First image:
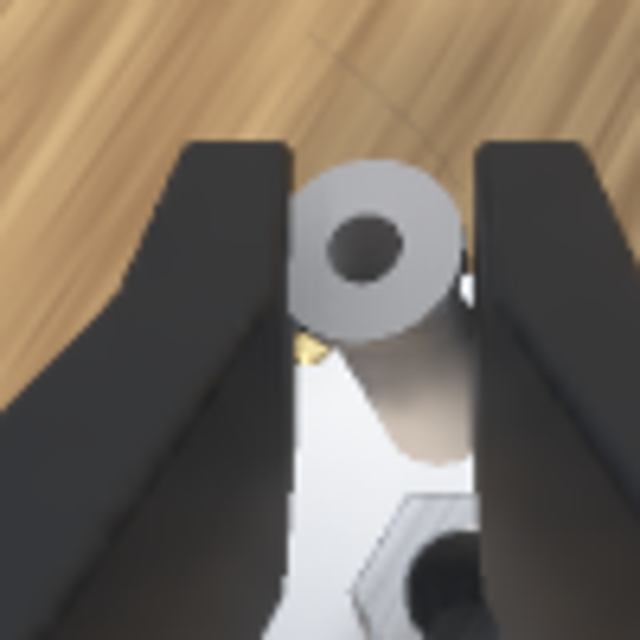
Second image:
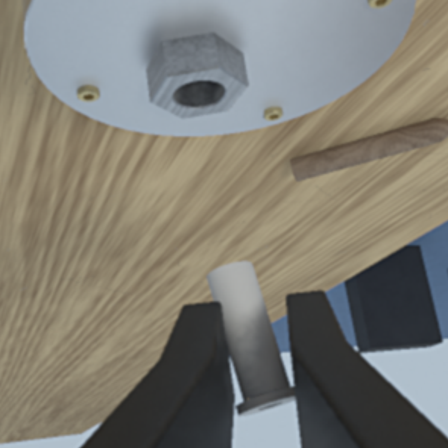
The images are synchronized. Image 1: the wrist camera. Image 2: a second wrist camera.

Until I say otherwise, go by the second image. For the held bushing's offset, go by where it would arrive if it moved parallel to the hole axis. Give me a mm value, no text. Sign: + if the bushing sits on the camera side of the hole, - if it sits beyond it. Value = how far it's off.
-3
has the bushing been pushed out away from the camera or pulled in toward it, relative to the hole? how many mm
pushed out away from the camera, 3 mm
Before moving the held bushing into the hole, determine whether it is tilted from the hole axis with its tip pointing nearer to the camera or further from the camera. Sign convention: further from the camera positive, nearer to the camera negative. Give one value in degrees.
0.4
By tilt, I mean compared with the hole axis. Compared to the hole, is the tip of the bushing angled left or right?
Left.
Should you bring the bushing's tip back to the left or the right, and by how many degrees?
The right, 8.1°
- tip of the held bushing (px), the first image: (442, 405)
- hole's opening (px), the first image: (465, 589)
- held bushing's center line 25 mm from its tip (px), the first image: (377, 274)
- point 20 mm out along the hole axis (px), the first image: (459, 524)
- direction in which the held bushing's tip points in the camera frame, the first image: [0.21, 0.53, 0.82]
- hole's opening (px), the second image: (199, 95)
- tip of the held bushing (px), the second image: (229, 270)
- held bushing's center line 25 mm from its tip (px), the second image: (264, 385)
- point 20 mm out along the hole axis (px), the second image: (211, 175)
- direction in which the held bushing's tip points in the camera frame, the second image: [-0.29, -0.91, 0.30]
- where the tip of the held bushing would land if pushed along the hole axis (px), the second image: (204, 101)
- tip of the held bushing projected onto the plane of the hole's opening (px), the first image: (459, 559)
